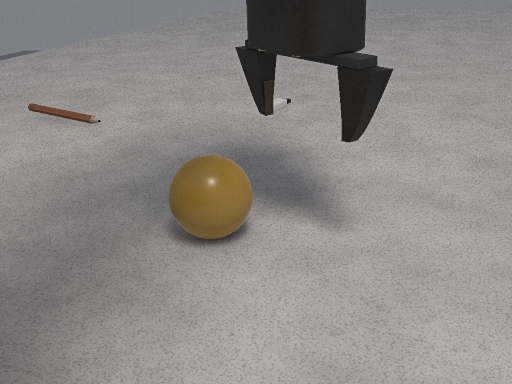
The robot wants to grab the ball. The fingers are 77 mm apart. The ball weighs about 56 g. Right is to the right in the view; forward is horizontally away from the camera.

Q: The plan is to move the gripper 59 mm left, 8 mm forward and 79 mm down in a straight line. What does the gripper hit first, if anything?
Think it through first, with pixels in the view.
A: Path of the gripper's tip: (304, 126) to (220, 234)
Height above the table: 73 mm to -6 mm
After 81 mm, the body of the gripper hits the ball at (221, 156).
Answer: The ball
